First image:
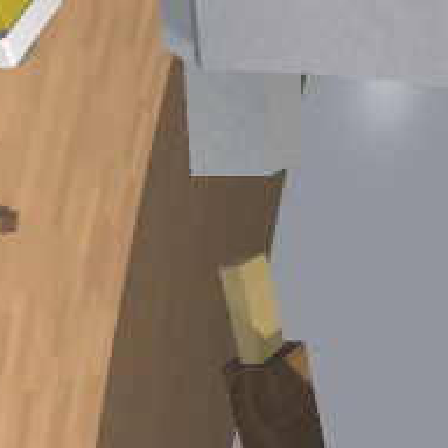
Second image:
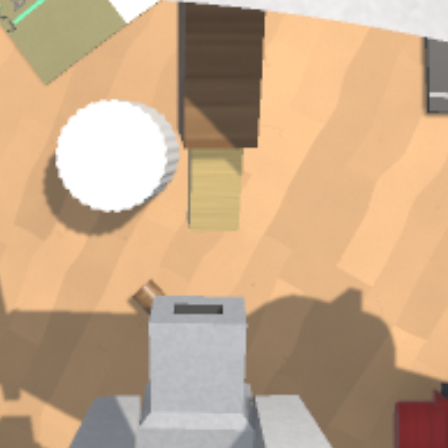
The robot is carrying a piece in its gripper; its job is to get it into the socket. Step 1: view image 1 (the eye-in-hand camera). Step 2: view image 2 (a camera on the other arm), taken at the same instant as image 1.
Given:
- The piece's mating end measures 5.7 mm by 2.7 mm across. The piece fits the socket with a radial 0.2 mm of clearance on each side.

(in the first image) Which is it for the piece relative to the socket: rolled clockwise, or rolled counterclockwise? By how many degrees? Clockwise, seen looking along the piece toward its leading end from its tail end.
9° counterclockwise
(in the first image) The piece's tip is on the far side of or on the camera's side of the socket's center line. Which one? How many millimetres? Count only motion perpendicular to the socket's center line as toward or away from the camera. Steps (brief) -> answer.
The first image: leading end at (242, 260), socket at (249, 166)
The second image: leading end at (212, 226), socket at (198, 309)
Let g be the gap along the axis, d the offset away from the first image's camera, and s the offset to the right in the first image
s ≈ -1.3 mm
In the first image it looks 10.6 mm out along the axis: 0.99 g - 0.16 d = 10.6
In the second image it looks 1.6 mm across the axis (right is positive): -0.92 d - 0.4 s = 1.6
Solving: g = 10.5 mm, d = -1.2 mm
So: 1.2 mm to the camera's side
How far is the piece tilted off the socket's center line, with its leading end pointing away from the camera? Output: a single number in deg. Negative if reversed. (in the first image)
+6
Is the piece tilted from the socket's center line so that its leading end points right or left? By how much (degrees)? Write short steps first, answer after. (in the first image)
Leading end at (242, 260)
20 mm back along its center line: (278, 420)
If it were straight, that would be at (250, 416)
The difference has a component of 27.5 px right
At about 8.12 px/mm, that's 27.5 / 8.12 = 3.4 mm
Its tail end leans asin(3.4 / 20) = 10° that way, so its leading end points left
So: 10° left
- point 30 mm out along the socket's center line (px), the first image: (260, 407)
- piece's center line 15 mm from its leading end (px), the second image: (217, 106)
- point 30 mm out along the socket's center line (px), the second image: (198, 62)
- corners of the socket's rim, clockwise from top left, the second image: (174, 304), (222, 304), (223, 314), (173, 313)
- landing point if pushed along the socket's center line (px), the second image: (211, 307)
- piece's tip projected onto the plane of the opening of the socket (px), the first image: (237, 168)
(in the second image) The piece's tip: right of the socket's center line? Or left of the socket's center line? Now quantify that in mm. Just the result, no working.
1.6 mm right
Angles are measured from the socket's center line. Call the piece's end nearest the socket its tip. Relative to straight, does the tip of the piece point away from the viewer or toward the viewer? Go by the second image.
away
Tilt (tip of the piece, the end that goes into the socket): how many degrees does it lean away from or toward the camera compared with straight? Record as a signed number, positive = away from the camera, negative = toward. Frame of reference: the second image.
11°
